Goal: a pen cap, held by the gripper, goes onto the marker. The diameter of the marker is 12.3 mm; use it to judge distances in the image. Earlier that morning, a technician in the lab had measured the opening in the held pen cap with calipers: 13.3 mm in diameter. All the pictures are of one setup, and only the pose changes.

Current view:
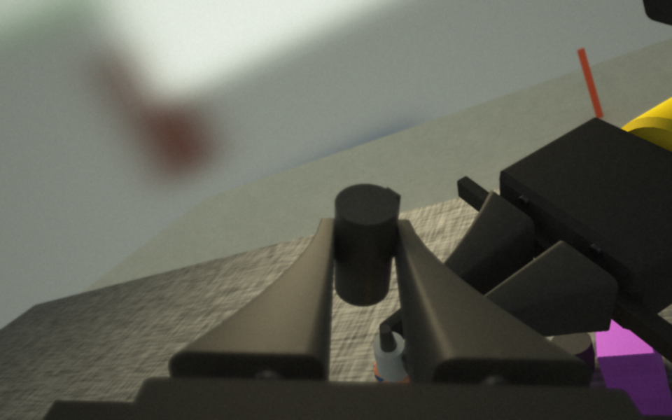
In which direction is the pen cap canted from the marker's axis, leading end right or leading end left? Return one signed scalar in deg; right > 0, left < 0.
-12
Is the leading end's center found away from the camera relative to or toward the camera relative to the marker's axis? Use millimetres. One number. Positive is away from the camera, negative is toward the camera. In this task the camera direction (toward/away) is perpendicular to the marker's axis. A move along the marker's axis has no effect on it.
0.7
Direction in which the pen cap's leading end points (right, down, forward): [-0.01, 0.76, 0.65]

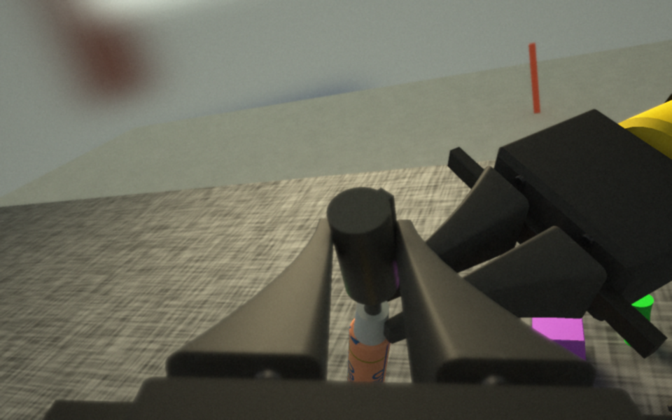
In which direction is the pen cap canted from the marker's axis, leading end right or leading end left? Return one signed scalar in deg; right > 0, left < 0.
9
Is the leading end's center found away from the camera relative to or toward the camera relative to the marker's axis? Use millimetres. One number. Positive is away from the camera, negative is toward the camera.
-1.5
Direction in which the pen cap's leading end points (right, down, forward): [0.16, 0.69, 0.71]

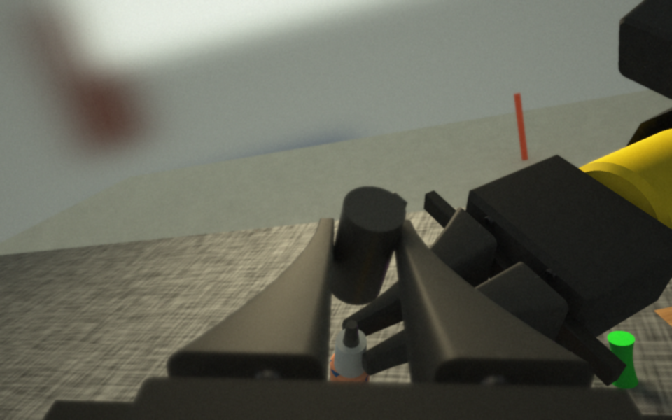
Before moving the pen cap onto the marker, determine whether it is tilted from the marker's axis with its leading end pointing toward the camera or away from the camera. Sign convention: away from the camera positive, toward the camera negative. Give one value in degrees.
4
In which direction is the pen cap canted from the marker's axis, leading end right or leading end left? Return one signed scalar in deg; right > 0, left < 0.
-8
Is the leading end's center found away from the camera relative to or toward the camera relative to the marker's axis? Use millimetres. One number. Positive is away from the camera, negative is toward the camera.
-2.0
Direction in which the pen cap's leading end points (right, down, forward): [-0.14, 0.70, 0.70]

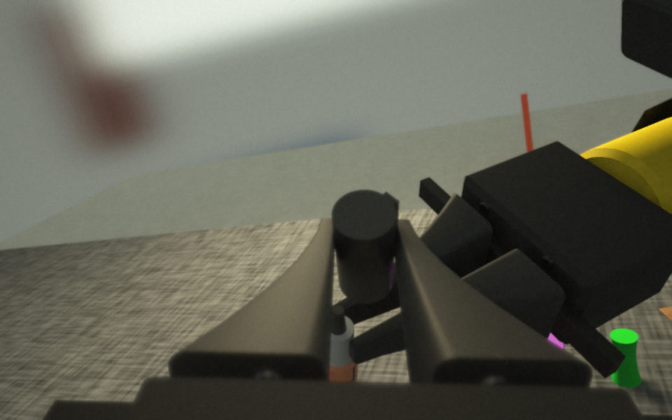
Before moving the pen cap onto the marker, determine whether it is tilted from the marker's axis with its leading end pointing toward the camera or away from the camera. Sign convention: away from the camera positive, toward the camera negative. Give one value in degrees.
10
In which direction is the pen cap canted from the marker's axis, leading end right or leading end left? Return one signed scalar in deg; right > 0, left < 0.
3
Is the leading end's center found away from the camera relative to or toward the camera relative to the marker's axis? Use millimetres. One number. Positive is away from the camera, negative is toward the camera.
1.3
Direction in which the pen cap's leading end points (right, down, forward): [0.06, 0.64, 0.77]

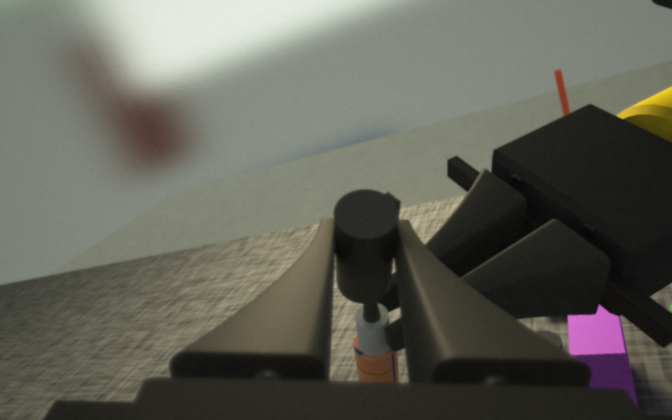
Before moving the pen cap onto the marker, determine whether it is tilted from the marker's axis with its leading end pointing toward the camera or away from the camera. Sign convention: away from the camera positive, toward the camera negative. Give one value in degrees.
9
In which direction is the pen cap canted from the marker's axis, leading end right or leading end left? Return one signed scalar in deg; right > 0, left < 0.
-5
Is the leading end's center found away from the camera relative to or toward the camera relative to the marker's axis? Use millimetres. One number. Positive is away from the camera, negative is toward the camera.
1.2
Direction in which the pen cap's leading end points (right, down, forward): [0.02, 0.65, 0.76]

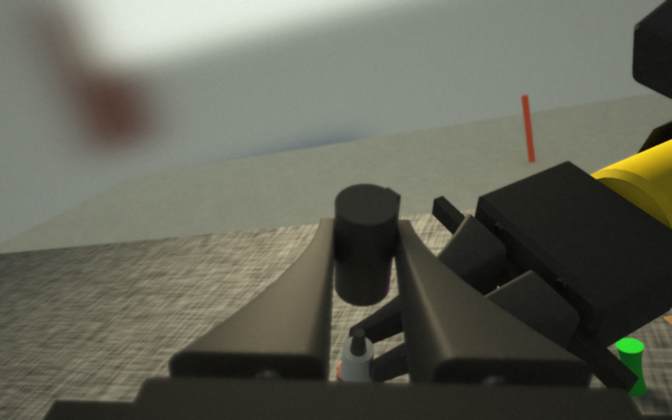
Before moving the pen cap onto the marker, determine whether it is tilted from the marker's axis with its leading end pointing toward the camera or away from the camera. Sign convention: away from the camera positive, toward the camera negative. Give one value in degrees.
0
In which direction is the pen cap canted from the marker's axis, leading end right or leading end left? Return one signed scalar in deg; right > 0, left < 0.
0
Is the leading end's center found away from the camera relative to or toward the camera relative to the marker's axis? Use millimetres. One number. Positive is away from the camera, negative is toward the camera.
0.0
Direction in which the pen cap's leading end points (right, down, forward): [-0.01, 0.76, 0.65]

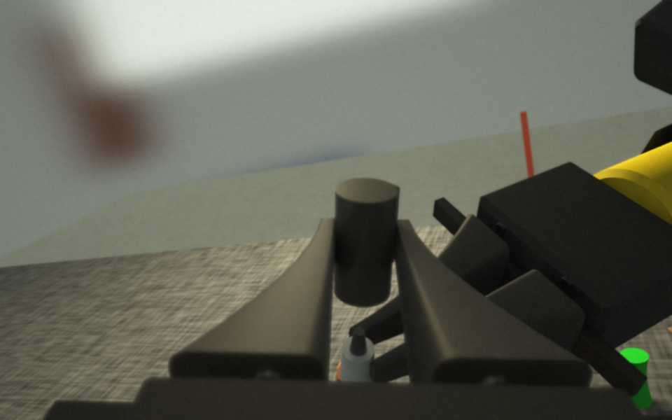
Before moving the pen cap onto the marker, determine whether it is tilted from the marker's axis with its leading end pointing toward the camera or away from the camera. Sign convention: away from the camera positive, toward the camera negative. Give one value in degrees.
-13
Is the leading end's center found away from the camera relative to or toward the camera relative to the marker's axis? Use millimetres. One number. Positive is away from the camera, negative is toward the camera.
-2.4
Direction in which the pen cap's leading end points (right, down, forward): [-0.02, 0.90, 0.43]

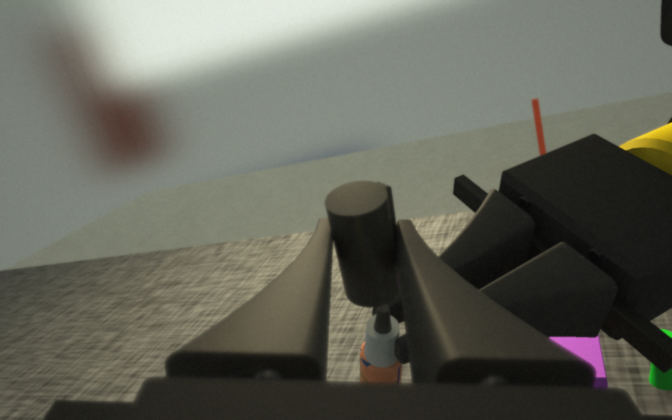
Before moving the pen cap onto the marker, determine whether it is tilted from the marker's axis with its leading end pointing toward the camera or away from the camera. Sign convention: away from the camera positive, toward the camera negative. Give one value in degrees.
-5
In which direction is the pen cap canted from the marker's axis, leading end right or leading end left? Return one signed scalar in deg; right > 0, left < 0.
9
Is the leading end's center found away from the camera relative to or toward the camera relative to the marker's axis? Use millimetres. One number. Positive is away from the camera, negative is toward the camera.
-2.4
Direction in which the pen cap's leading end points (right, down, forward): [0.18, 0.82, 0.54]
